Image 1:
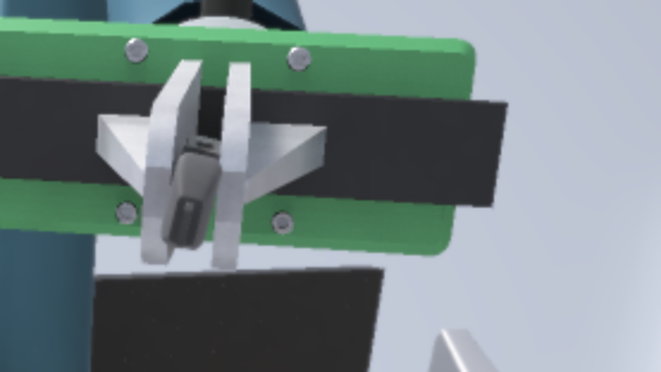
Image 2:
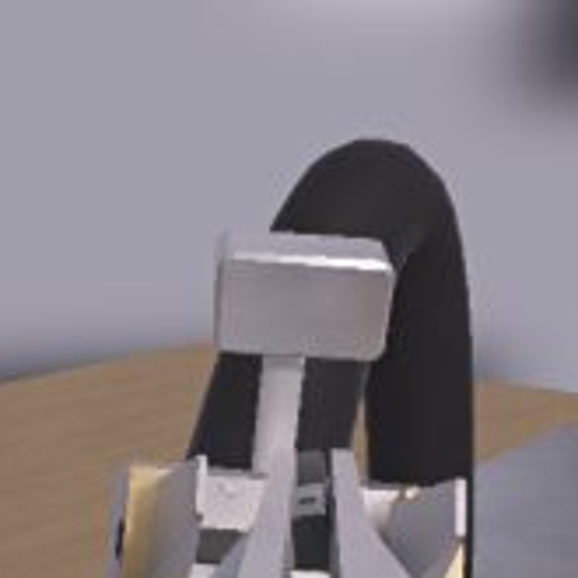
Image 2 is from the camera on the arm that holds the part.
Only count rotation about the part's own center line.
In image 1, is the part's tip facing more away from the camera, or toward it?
Toward
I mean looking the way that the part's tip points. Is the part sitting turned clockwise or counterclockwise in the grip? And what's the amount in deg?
Counterclockwise, 10°
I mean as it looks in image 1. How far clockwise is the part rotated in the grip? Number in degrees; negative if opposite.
10
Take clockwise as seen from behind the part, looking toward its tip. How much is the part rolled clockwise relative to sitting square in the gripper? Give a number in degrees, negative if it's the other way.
-10
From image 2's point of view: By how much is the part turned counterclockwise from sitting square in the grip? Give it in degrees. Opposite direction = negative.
10
